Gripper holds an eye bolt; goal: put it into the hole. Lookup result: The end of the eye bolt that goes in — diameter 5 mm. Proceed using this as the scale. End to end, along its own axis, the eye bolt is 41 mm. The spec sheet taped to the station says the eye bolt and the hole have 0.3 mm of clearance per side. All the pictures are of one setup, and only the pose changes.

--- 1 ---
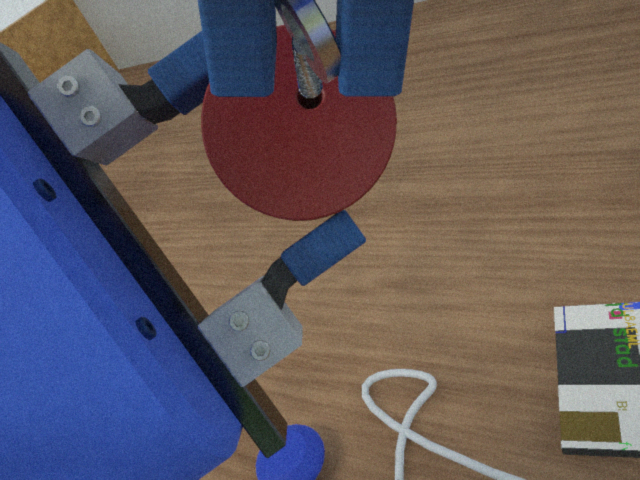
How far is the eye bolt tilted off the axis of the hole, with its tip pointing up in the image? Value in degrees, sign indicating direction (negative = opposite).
-1

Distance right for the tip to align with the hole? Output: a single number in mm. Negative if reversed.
-0.1
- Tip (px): (310, 86)

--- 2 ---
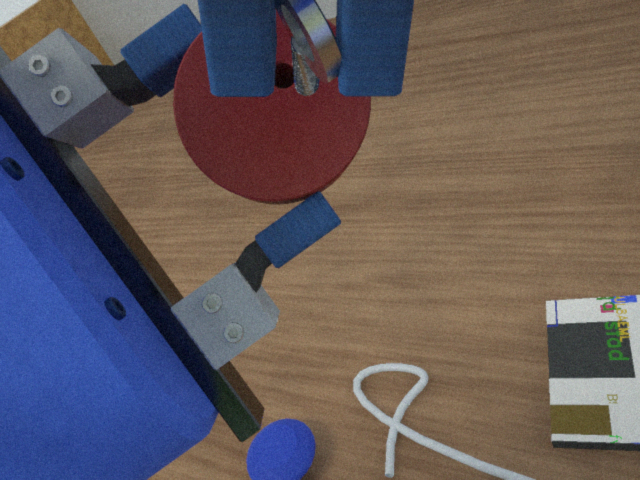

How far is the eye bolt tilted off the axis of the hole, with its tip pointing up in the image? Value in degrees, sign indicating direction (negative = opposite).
0

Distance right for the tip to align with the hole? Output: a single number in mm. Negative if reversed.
-5.1
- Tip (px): (306, 83)

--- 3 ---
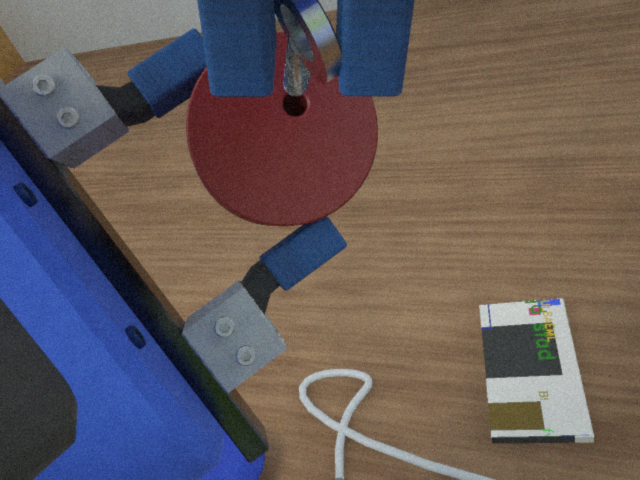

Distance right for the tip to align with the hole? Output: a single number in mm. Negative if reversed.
1.4
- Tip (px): (295, 83)

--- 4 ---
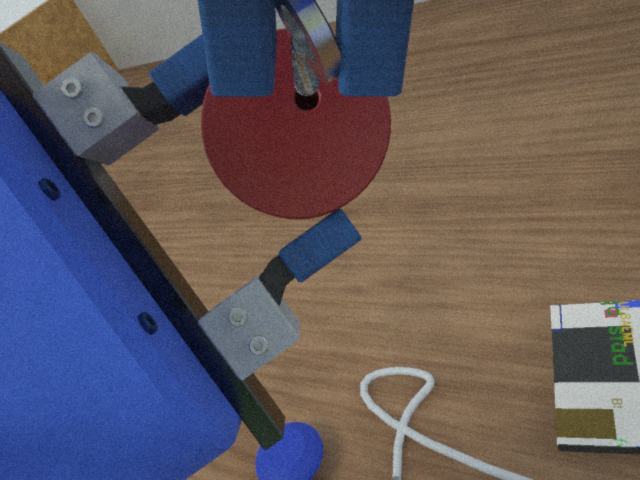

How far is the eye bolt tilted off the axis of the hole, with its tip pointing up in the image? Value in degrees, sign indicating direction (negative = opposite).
0

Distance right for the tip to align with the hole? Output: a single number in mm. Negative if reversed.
0.0
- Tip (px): (306, 83)
